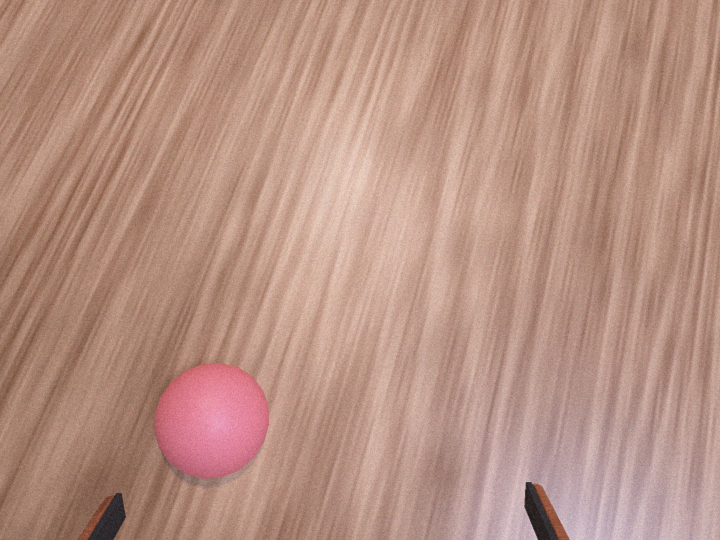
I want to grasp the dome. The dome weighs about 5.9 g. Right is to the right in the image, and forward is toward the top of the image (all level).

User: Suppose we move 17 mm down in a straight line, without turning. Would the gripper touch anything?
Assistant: No
